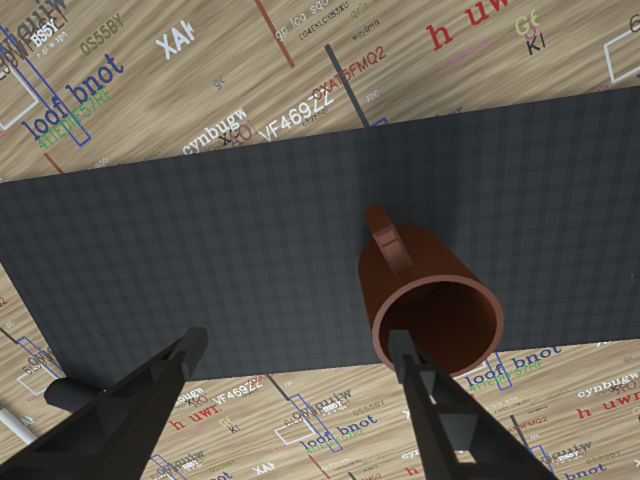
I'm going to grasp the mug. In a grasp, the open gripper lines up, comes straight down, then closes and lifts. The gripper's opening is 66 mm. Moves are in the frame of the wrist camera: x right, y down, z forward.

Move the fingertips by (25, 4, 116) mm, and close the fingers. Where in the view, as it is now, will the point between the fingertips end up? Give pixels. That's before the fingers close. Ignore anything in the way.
(342, 292)

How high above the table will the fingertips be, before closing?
21 mm

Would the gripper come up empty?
No.
